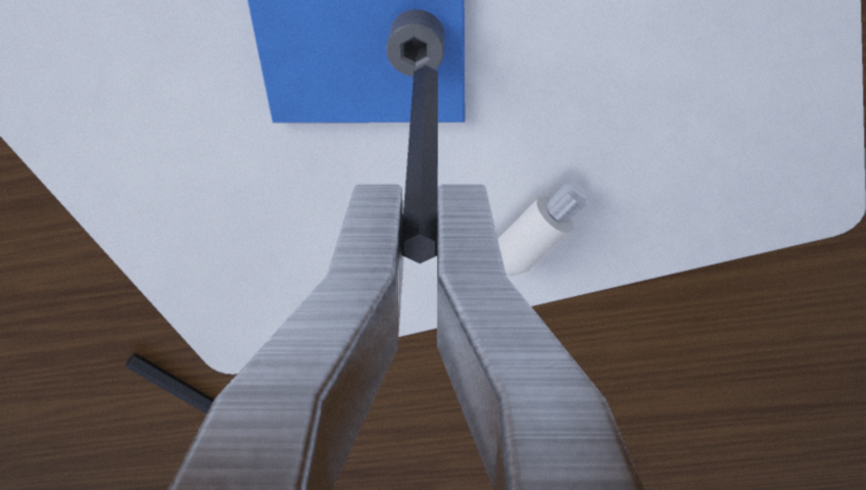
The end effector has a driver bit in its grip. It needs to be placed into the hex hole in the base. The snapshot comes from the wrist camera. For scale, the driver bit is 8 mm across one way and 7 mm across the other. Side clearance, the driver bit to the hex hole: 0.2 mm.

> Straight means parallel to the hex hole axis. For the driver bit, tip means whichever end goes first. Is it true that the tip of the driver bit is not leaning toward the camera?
Yes
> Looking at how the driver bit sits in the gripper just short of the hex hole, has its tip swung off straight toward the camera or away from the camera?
Its tip has swung 7° away from the camera.
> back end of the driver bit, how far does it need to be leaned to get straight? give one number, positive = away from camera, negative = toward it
+7°
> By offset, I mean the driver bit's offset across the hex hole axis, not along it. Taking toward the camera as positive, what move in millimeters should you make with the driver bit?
-4.1 mm
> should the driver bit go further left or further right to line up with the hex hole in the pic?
further left
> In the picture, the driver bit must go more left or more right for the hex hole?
More left
